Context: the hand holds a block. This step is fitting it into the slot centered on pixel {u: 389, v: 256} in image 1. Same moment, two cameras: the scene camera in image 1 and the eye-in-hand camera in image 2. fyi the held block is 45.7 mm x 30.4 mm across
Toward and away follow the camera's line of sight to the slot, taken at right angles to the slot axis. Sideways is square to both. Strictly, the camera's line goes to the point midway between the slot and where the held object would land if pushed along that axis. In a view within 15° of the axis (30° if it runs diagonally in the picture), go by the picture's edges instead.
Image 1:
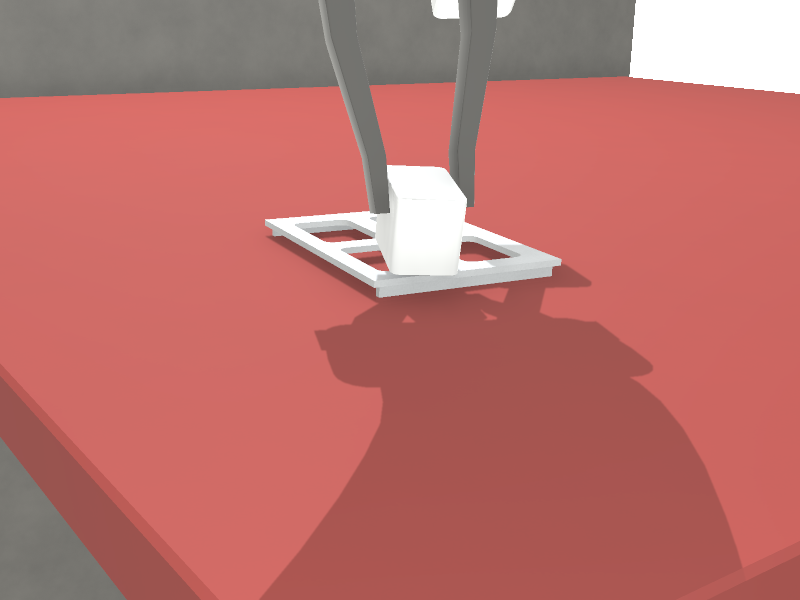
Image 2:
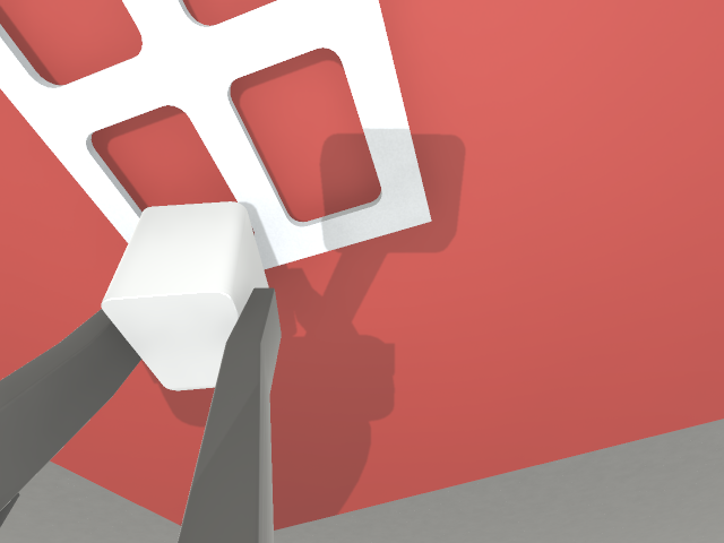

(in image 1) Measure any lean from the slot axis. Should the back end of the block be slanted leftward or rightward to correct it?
It should be slanted leftward.
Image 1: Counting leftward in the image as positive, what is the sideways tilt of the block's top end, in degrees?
-4°
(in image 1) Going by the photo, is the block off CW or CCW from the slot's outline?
It's off 16° CW.
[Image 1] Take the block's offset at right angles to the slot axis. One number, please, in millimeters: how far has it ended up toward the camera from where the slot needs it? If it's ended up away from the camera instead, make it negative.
+19 mm
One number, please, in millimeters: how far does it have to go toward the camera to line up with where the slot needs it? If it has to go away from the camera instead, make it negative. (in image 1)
-19 mm
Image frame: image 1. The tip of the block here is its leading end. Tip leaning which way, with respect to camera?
Away from the camera.
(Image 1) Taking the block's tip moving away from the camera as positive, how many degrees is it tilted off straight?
9°
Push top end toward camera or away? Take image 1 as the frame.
away
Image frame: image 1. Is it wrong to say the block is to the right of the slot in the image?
No
